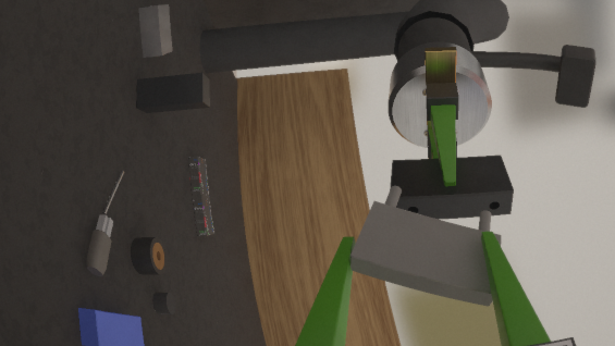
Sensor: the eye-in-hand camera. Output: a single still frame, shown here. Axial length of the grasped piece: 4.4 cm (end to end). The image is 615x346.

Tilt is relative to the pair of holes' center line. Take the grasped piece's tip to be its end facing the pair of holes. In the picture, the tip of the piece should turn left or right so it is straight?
left
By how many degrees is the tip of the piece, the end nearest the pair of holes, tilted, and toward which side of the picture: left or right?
13° to the right
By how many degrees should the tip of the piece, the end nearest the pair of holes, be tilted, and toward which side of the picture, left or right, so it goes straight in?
13° to the left
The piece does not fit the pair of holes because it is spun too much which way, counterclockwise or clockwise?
clockwise
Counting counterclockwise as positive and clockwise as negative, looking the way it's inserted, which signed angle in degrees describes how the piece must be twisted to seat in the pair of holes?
14°
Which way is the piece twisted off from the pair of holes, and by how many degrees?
Clockwise, 14°
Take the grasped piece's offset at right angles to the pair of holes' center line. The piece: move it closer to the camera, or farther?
Farther
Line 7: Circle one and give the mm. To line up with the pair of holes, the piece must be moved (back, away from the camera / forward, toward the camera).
Back, away from the camera, 18 mm
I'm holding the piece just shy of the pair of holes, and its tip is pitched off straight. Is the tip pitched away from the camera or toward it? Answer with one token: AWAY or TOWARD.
TOWARD
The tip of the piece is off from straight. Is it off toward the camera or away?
toward
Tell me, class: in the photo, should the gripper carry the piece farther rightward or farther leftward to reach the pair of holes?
It should carry it farther rightward.
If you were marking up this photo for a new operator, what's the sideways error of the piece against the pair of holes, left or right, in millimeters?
Left, 6 mm
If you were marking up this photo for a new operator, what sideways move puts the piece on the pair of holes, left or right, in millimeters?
Right, 6 mm
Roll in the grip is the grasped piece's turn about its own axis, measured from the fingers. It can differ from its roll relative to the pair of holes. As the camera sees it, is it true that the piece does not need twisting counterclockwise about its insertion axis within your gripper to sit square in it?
No
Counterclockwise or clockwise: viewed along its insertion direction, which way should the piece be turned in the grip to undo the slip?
It should be turned counterclockwise in the grip.
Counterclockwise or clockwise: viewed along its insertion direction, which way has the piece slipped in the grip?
It has slipped clockwise in the grip.
